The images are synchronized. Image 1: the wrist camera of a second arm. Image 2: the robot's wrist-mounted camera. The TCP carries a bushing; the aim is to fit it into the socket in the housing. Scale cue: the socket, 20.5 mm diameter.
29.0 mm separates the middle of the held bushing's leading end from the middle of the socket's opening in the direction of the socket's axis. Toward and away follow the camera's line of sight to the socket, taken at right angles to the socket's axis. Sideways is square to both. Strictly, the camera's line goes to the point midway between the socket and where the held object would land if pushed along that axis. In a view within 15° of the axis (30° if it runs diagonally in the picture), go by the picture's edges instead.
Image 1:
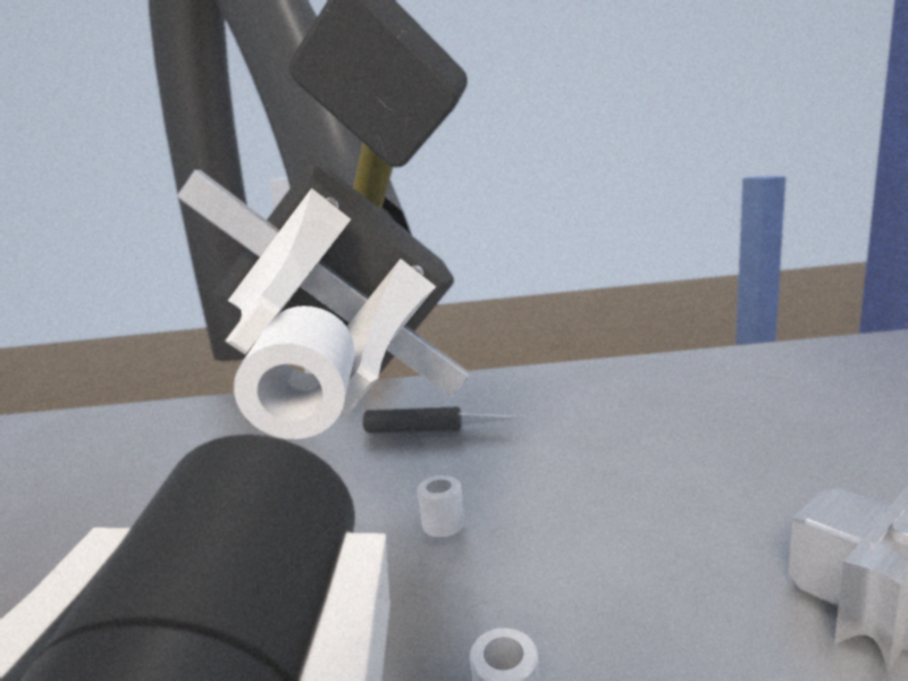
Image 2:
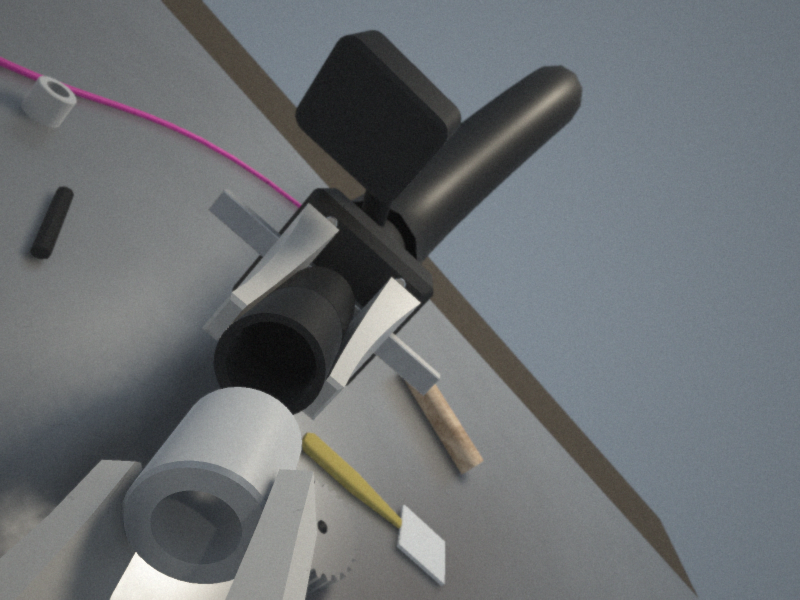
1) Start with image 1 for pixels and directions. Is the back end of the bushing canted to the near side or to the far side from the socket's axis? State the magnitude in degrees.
Far side, 3 deg
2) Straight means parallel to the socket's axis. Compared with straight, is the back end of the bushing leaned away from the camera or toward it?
Away from the camera
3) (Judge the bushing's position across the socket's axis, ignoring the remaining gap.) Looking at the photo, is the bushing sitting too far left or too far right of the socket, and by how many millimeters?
Too far left, 3.9 mm
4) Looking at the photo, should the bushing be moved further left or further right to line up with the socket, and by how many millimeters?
Further right, 3.9 mm
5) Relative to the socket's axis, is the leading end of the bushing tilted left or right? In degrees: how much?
Right, 2 deg
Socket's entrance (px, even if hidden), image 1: [261, 512]
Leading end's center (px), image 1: [290, 392]
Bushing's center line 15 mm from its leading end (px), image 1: [304, 357]
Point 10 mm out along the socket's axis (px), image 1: [282, 465]
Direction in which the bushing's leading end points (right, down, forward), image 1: [0.07, 0.39, -0.92]
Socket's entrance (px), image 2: [269, 367]
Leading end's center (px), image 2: [242, 439]
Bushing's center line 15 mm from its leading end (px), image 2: [209, 503]
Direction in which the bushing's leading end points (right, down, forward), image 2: [0.00, -0.30, 0.95]
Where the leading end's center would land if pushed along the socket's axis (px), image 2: [286, 372]
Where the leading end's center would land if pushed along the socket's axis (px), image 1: [232, 503]
